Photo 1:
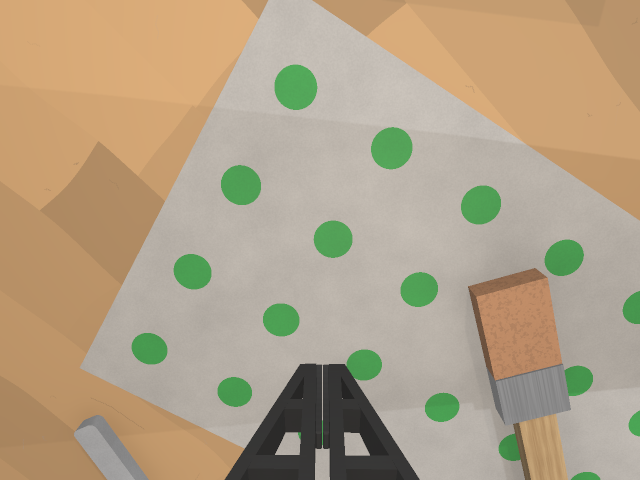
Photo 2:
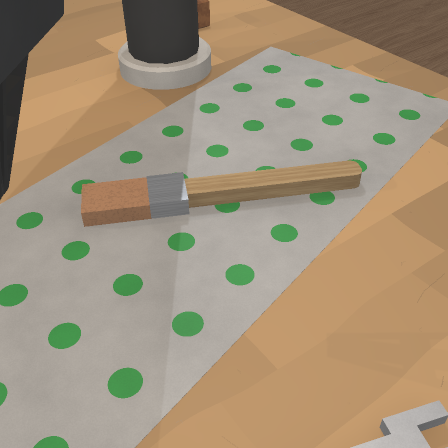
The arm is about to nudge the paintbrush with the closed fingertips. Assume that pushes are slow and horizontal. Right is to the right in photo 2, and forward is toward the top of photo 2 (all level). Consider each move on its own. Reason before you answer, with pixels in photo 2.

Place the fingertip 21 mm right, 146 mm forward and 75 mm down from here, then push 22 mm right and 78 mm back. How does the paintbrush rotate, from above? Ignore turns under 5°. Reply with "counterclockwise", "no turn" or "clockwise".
Center of mass: (206, 190)
Path: (110, 153) to (124, 218)
Looking along the push, its line passes 59 mm right of the center of mass.
Pushing on the right turns it counterclockwise.
Answer: counterclockwise

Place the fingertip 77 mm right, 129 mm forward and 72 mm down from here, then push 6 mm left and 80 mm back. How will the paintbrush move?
Center of mass: (206, 190)
Path: (180, 162) to (162, 235)
Looking along the push, its line passes 23 mm right of the center of mass.
Pushing on the right turns it counterclockwise.
Answer: It slides, and turns counterclockwise by about 35° (seen from above).

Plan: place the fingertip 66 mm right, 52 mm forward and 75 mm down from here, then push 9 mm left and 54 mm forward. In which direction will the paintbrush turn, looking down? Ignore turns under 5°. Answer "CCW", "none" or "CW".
Center of mass: (206, 190)
Path: (156, 235) to (150, 184)
Looking along the push, its line passes 38 mm left of the center of mass.
Pushing on the left turns it clockwise.
Answer: CW

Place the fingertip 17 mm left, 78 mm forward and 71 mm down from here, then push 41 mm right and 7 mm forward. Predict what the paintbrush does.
Center of mass: (206, 190)
Path: (36, 207) to (98, 199)
The line of the push goes through the center of mass.
That leaves almost no lever to turn it.
Answer: It slides along with almost no turn.

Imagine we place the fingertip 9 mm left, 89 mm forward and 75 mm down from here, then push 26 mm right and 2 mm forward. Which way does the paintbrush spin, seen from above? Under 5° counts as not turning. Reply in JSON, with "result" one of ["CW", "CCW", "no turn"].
Center of mass: (206, 190)
Path: (53, 200) to (92, 198)
Looking along the push, its line passes 1 mm right of the center of mass.
That leaves almost no lever to turn it.
Answer: {"result": "no turn"}
